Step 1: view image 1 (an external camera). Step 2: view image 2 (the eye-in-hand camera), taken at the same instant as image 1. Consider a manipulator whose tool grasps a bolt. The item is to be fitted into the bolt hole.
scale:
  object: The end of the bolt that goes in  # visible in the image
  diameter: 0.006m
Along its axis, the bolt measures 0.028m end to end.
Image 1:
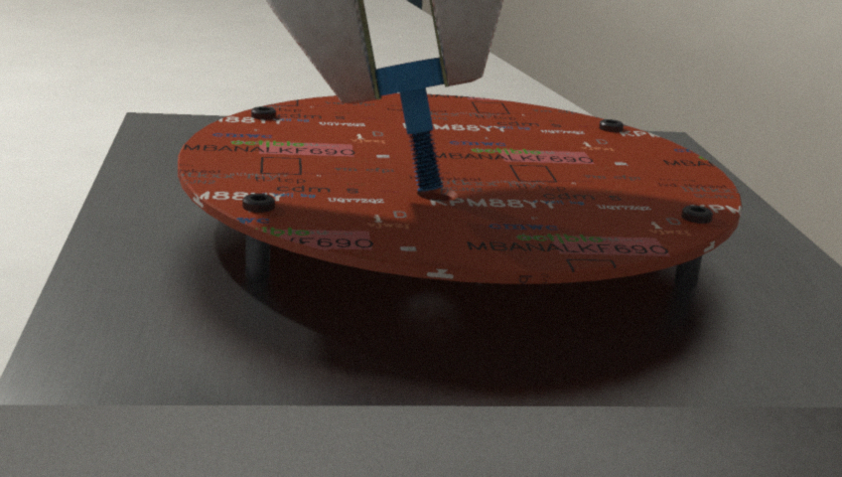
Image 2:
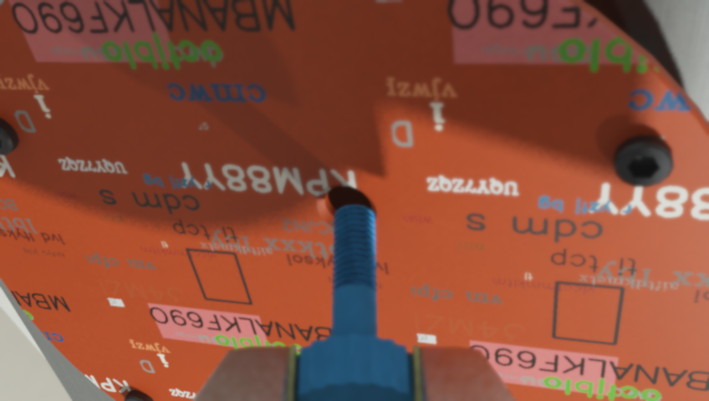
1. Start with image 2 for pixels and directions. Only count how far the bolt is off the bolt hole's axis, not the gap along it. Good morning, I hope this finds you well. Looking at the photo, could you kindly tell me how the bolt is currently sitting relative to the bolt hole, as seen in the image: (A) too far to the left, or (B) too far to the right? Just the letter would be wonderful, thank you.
B
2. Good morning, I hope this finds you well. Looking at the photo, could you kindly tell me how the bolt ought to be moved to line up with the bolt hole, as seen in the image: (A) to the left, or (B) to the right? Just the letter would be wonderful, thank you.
A
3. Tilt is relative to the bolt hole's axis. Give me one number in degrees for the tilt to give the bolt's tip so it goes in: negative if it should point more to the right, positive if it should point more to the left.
-18°
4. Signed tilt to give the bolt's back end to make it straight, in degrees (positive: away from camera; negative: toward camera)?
-9°
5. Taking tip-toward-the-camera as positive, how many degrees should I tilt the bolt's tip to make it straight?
-9 degrees
